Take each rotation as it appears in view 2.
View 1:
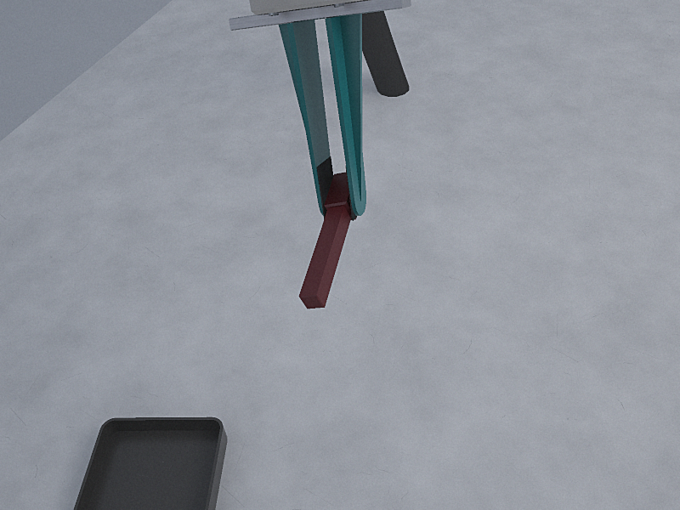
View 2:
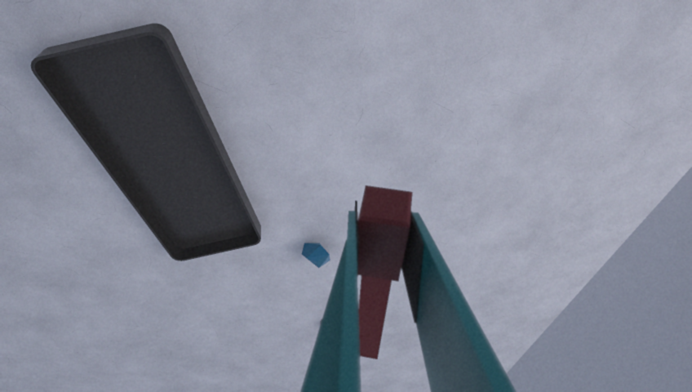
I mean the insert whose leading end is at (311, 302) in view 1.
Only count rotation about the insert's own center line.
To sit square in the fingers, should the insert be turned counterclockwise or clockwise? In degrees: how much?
Counterclockwise, 9°
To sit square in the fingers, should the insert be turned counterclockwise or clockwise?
Counterclockwise
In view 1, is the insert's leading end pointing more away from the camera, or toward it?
Toward
